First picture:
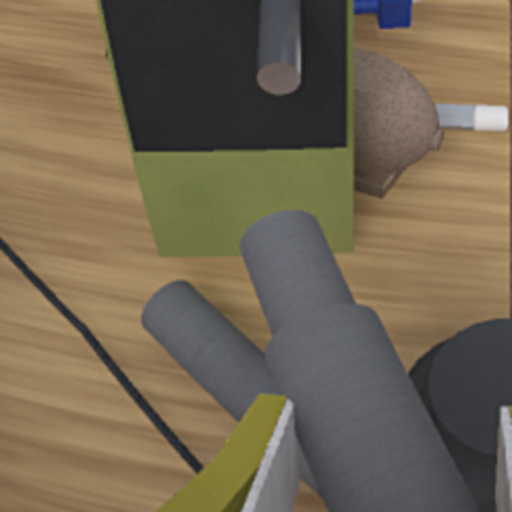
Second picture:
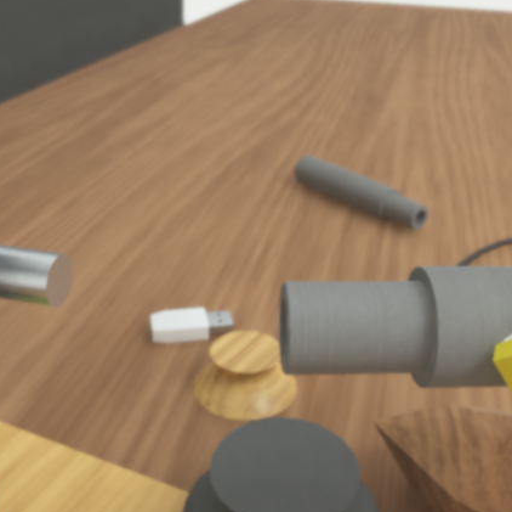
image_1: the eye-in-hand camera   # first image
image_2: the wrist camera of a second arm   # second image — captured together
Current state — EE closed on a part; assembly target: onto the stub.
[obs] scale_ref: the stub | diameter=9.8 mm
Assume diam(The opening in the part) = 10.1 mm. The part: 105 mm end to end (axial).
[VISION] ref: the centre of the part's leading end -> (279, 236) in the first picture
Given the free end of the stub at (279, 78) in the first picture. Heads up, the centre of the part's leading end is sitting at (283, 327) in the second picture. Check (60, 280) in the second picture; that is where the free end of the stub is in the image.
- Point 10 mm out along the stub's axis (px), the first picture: (278, 110)
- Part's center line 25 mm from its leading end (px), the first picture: (324, 343)
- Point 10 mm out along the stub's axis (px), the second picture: (111, 288)
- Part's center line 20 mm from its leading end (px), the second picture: (396, 326)
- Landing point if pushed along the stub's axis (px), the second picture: (61, 293)
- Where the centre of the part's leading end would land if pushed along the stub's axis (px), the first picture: (279, 87)

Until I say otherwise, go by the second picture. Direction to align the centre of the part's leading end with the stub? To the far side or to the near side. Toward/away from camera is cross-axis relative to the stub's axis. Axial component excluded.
Near side

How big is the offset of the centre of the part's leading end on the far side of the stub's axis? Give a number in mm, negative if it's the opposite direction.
1.3

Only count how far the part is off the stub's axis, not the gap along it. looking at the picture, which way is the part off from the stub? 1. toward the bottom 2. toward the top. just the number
1

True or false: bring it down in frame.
False

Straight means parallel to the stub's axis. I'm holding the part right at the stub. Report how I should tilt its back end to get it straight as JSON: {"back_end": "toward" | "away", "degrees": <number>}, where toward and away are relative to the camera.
{"back_end": "toward", "degrees": 14.8}

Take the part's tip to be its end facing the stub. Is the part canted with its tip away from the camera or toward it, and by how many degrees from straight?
Tip toward the camera, 14.8°

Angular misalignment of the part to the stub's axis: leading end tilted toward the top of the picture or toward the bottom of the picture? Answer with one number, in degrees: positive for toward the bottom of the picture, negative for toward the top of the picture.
8.9

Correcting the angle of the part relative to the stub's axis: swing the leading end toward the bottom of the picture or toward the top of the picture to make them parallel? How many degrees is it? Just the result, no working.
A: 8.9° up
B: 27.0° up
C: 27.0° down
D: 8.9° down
A

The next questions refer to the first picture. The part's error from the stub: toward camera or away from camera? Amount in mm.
Away from camera, 2.7 mm.
